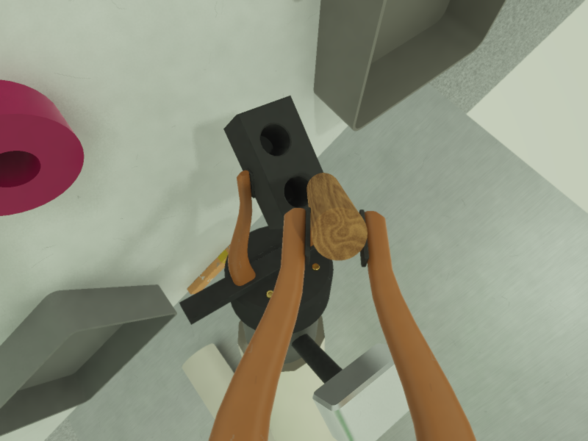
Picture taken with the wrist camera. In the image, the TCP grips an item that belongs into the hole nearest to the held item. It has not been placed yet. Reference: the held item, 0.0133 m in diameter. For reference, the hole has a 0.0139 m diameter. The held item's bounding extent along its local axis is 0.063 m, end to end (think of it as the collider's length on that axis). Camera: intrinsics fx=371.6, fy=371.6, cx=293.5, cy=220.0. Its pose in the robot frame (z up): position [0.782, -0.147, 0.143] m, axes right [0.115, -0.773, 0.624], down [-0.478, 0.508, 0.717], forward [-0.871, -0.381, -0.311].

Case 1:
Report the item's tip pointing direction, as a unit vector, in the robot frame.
[-0.72, -0.51, -0.47]
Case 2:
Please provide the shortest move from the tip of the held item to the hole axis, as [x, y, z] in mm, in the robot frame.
[1.1, 2.0, -1.9]
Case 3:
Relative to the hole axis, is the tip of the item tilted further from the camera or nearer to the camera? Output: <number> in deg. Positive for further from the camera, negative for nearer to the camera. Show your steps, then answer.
Tip at (323, 189)
50 mm back along its center line: (334, 221)
If it were straight, that would be at (410, 167)
The difference has a component of 70.9 px nearer to the camera
At about 2.96 px/mm, that's 70.9 / 2.96 = 24.0 mm
Its rear end leans asin(24.0 / 50) = 29° that way, so its tip points further from the camera
Answer: 29
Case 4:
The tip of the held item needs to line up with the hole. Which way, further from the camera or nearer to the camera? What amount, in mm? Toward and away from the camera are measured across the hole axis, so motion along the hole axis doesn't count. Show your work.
Tip at (323, 189), hole at (298, 191)
Gap along the axis ≈ 16.9 mm
Pushed straight in, it lands at (304, 194)
Its miss has a component of 5.1 px further from the camera
Scale that way ≈ 2.02 px/mm
Offset = 5.1 / 2.02 = 2.5 mm
Answer: 2.5 mm nearer
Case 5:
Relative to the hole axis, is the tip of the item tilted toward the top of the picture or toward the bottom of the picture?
up
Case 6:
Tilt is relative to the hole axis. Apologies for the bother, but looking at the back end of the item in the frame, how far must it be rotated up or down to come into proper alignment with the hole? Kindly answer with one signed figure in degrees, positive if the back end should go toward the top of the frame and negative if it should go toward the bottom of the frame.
+10°
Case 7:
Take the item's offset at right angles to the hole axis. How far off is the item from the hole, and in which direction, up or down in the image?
1.6 mm down
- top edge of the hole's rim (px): (294, 176)
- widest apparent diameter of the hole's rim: 31 px
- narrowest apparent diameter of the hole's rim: 28 px
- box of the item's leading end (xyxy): [306, 172, 339, 205]
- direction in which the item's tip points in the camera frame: [0.02, -0.25, 0.97]
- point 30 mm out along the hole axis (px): (333, 182)
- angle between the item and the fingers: 38°
